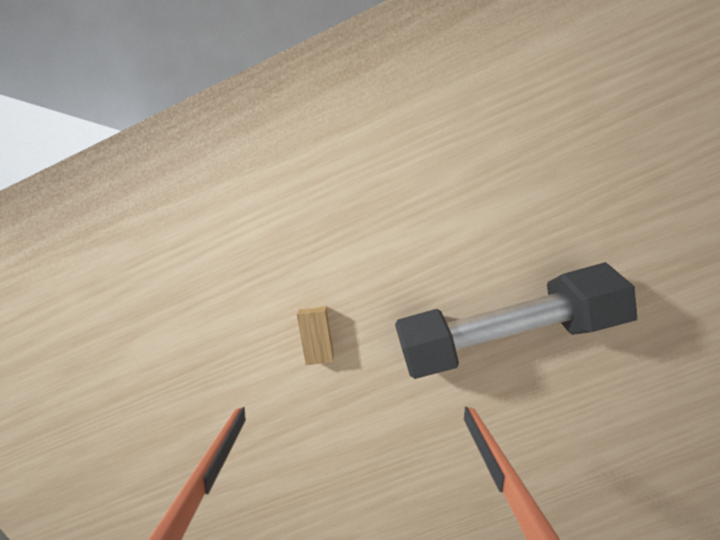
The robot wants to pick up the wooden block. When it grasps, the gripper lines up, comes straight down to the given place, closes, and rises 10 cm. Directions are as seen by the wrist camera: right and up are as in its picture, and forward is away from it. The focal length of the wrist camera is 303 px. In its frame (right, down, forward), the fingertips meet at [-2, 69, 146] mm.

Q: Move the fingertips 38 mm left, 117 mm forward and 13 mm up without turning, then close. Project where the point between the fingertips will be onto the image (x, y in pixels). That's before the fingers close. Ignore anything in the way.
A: [313, 333]

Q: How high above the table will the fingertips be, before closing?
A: 18 mm

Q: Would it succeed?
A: No

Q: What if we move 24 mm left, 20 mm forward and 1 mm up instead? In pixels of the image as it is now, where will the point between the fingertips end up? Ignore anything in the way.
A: [313, 393]

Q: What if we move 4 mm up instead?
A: [355, 405]

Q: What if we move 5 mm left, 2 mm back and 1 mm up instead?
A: [344, 412]

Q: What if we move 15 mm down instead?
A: [355, 444]
